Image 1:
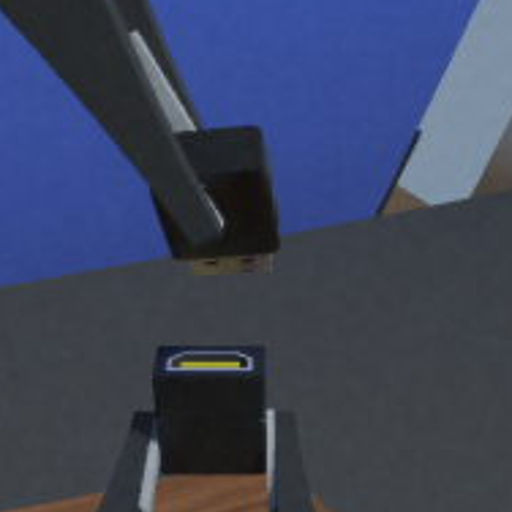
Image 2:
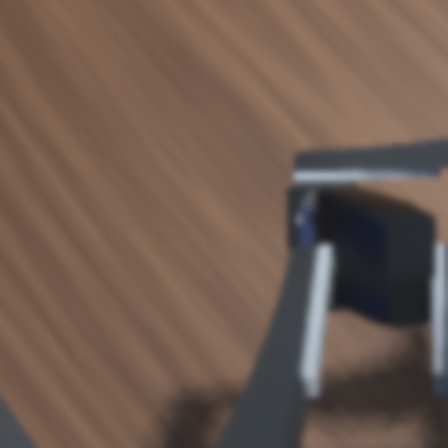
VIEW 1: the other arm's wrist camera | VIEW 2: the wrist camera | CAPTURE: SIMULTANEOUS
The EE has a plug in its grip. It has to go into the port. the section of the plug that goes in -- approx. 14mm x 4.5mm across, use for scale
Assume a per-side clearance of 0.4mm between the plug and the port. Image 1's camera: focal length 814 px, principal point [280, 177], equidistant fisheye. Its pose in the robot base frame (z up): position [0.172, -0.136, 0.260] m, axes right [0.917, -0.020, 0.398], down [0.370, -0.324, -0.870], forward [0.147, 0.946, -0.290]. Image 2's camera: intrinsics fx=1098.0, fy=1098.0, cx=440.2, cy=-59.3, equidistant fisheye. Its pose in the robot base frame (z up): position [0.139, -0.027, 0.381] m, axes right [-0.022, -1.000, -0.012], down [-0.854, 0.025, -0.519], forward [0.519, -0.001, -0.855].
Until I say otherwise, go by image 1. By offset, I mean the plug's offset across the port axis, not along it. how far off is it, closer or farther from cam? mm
closer, 2 mm
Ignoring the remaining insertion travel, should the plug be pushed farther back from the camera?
Yes.
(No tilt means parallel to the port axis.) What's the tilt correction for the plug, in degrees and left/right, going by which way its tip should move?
7° left
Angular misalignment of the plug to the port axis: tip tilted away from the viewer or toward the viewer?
Away
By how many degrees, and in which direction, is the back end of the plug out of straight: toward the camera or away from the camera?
34°, toward the camera
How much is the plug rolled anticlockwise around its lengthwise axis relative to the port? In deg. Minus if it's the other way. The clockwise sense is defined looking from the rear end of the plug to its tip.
0
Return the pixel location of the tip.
[232, 263]
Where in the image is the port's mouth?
[209, 361]
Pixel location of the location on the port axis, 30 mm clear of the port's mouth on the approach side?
[203, 215]
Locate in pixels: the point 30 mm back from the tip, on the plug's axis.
[206, 159]
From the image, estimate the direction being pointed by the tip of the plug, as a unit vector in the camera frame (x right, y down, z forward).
[0.08, 0.60, 0.80]
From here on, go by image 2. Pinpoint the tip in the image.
[312, 231]
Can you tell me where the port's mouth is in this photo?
[317, 242]
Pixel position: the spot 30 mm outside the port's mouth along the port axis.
[296, 267]
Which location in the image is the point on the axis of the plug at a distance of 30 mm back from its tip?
[406, 268]
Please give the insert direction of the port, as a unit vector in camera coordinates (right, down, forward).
[0.00, 0.14, 0.99]
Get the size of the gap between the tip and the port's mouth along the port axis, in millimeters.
21 mm
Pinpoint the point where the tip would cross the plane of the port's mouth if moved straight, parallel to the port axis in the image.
[325, 216]
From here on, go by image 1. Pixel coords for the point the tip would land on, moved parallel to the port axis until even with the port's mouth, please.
[235, 365]
